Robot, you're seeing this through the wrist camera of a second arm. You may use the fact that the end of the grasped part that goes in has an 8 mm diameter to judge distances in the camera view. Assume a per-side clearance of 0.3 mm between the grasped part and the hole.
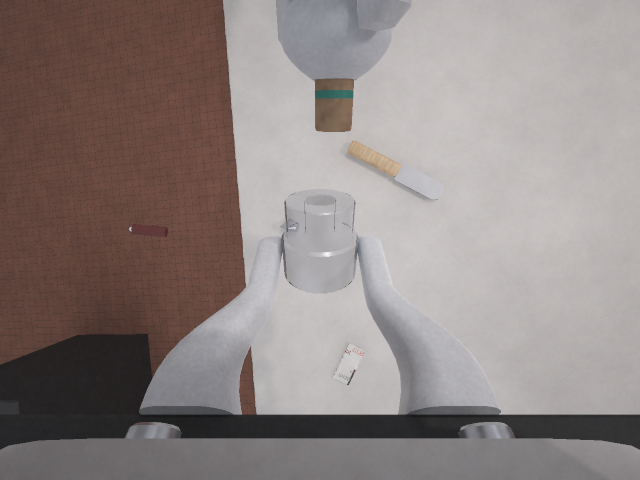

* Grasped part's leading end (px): (333, 130)
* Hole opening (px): (319, 199)
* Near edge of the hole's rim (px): (319, 205)
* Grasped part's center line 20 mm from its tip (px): (335, 10)
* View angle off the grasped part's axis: 85 deg
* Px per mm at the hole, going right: 3.7
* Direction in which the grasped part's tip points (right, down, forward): [0.00, 0.87, 0.49]
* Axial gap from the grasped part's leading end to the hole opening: 17.7 mm
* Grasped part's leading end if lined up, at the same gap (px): (319, 128)
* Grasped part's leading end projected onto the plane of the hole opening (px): (331, 205)
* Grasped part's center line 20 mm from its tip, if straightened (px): (336, 10)

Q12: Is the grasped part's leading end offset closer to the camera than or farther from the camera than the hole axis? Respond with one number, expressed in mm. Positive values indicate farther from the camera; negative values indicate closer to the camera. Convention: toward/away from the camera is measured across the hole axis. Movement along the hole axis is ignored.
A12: -4.4

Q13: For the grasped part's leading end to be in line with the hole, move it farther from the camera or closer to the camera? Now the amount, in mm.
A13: Farther, 4.4 mm
